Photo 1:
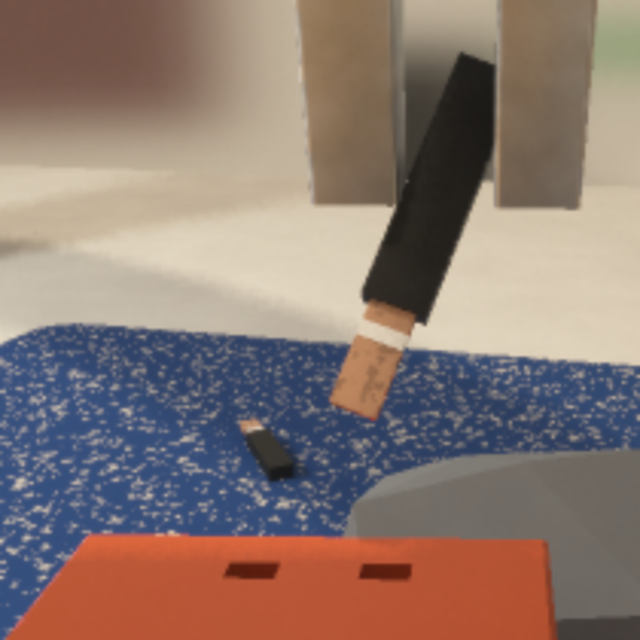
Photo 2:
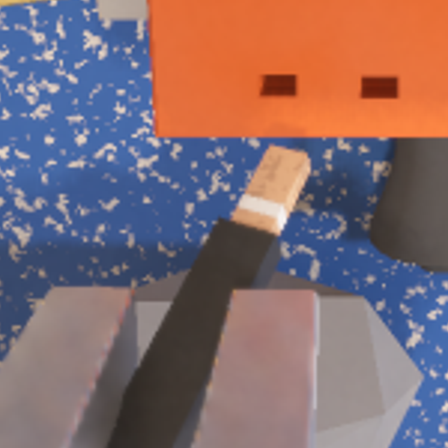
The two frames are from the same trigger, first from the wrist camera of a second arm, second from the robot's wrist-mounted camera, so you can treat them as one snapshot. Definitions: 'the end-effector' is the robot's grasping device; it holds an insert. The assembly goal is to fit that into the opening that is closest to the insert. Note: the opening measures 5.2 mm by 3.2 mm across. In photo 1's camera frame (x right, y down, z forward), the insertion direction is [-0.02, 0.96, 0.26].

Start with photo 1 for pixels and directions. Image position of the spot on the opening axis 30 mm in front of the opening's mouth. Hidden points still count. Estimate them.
[380, 287]

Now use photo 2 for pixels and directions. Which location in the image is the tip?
[290, 156]

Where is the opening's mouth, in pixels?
[277, 86]

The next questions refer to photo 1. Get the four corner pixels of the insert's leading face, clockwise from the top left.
[328, 400], [375, 418], [376, 421], [331, 404]

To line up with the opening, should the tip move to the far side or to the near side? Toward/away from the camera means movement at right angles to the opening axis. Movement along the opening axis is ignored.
near side

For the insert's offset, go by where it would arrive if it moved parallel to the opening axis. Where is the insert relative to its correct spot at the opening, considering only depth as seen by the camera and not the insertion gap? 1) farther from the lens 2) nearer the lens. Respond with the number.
1

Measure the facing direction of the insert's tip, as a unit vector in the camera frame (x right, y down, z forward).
[-0.34, 0.91, -0.24]

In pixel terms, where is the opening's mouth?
[385, 571]

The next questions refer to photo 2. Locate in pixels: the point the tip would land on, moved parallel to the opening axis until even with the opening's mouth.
[302, 101]

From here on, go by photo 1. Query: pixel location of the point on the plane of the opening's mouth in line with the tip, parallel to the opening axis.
[356, 560]

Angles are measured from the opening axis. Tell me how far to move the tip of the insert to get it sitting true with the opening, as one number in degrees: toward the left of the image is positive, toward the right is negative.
-23°

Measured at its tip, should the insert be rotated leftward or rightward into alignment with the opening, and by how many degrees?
Rightward, 23°

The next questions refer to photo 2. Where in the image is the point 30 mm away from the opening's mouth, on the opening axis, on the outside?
[247, 194]

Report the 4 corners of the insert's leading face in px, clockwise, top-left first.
[270, 144], [308, 154], [311, 168], [273, 158]

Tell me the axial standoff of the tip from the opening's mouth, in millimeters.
16.6 mm

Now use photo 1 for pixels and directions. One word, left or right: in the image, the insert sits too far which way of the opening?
left

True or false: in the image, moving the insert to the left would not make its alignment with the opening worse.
False

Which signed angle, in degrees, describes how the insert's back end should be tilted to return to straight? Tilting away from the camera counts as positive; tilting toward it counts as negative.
-27°

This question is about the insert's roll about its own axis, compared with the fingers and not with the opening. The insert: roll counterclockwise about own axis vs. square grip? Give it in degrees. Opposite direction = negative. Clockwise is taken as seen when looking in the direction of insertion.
5

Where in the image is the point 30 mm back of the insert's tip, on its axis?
[458, 148]

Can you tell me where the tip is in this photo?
[352, 411]

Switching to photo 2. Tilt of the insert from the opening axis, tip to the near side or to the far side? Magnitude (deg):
near side, 33°

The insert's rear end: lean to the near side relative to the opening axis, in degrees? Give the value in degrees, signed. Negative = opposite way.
-33
